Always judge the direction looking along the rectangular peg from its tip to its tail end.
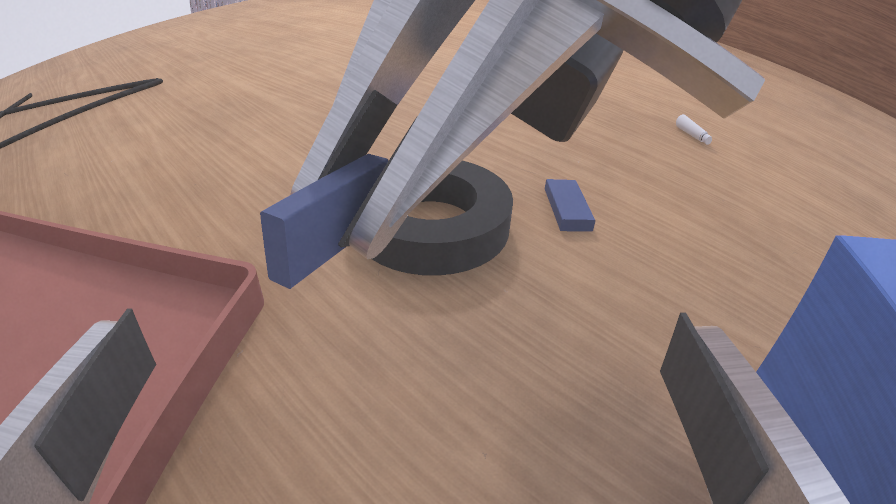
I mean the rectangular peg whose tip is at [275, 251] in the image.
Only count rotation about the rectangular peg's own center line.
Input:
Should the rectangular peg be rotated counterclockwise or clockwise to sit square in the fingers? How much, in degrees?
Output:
Clockwise, 19.3°

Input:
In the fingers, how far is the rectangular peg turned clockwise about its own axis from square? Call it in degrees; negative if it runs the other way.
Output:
-19.3
